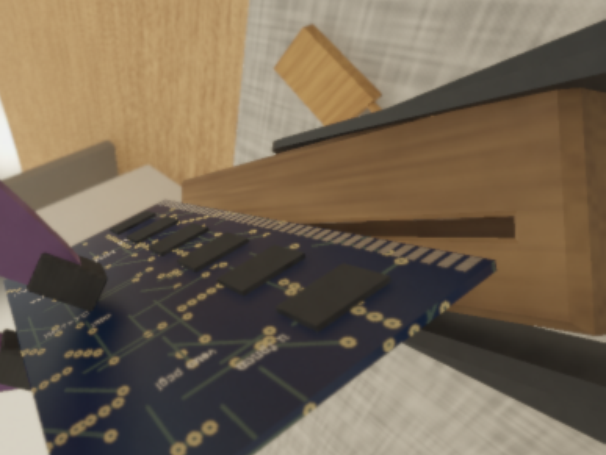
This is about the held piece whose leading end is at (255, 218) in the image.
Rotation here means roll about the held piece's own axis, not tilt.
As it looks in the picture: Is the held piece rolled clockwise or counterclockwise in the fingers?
counterclockwise
